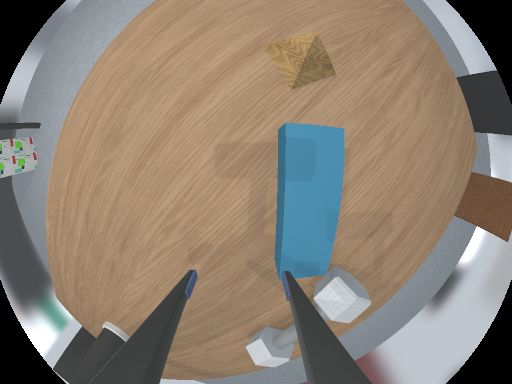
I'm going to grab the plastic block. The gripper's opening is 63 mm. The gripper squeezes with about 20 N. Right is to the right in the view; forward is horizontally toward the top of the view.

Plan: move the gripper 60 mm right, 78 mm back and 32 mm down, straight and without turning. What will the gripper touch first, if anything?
The dumbbell

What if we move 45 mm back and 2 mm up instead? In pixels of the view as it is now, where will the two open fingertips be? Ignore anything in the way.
(206, 310) and (277, 311)

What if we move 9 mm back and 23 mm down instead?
(205, 265) and (277, 266)
